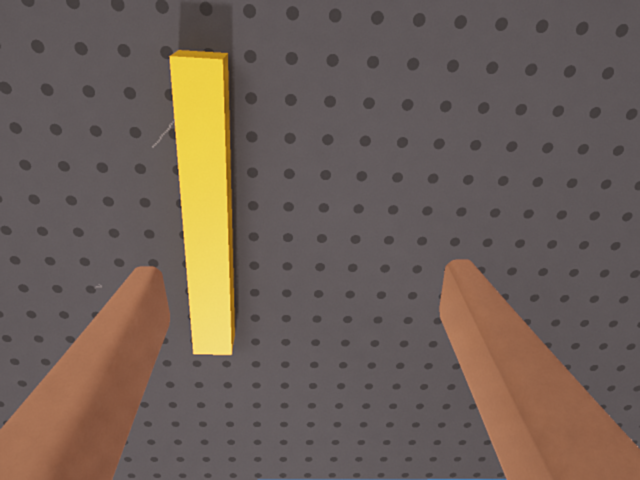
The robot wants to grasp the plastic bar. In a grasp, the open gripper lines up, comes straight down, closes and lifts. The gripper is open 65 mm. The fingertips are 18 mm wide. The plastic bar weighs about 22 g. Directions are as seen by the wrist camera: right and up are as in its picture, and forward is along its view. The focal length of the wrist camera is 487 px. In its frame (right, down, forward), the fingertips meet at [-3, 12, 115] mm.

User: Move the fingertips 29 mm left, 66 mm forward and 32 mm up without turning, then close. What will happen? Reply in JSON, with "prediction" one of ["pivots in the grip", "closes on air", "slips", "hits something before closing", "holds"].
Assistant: {"prediction": "holds"}

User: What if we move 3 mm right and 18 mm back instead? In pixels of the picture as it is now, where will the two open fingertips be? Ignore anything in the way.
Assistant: [154, 306] and [480, 298]

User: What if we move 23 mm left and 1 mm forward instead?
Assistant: [68, 295] and [344, 288]
